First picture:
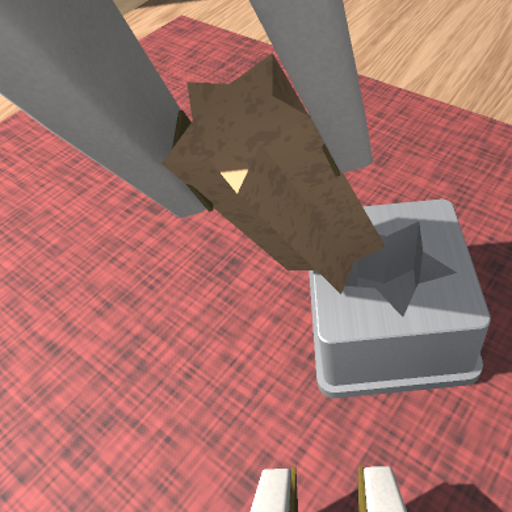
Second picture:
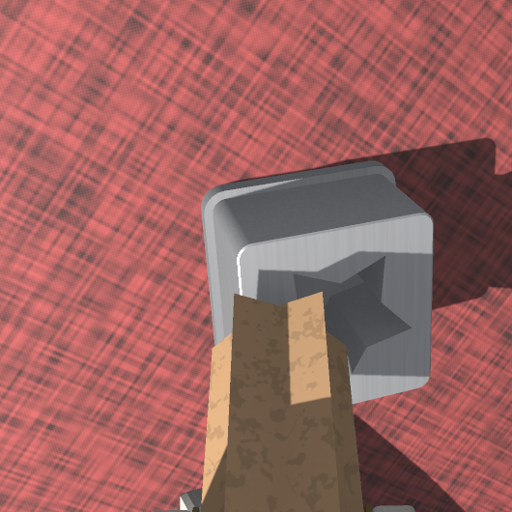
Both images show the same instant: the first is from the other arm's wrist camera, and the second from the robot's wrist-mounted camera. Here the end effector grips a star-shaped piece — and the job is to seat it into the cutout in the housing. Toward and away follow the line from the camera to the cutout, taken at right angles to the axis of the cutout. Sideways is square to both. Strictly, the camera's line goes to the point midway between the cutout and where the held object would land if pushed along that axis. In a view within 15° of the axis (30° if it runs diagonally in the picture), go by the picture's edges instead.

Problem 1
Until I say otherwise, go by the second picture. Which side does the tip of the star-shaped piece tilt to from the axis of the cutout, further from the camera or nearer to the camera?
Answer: nearer

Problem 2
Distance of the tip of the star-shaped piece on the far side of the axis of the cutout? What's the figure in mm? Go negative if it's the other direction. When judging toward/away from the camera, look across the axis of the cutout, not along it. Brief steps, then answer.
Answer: The second picture: tip at [279, 332], cutout at [341, 322]
The first picture: tip at [333, 243], cutout at [391, 262]
Let g be the gap along the axis, d the offset away from the second picture's camera, and s the offset to the right in the second picture
s ≈ -12.4 mm
In the second picture it looks -5.5 mm out along the axis: 0.62 g + 0.79 d + 0.05 s = -5.5
In the first picture it looks 4.0 mm out along the axis: 0.61 g - 0.64 d + 0.47 s = 4.0
Solving: g = 5.3 mm, d = -10.3 mm
Answer: -10.3

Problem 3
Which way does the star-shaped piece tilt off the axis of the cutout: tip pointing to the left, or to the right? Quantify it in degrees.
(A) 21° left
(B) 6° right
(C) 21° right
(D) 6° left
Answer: C
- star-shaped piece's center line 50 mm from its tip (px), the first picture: [258, 151]
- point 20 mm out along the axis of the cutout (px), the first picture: [394, 213]
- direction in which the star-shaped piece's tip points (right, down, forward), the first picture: [0.30, 0.37, 0.88]
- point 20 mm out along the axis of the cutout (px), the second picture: [378, 376]
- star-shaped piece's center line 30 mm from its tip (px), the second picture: [281, 467]
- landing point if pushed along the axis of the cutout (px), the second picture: [272, 319]
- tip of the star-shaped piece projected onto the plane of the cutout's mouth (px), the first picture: [334, 255]

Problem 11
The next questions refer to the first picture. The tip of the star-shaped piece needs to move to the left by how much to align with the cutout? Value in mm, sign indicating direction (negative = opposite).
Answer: -15.9

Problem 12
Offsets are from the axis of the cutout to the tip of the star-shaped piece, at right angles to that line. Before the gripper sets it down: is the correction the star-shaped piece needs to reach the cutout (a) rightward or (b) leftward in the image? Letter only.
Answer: a
